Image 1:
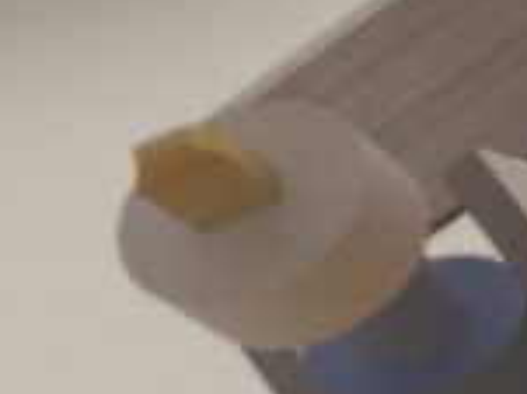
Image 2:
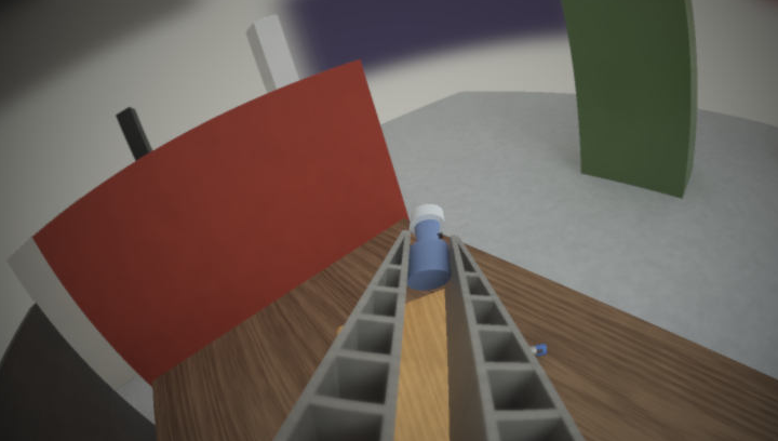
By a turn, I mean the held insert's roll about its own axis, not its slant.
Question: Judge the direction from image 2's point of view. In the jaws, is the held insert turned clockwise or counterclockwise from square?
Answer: counterclockwise

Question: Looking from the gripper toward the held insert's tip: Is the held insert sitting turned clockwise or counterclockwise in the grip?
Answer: counterclockwise
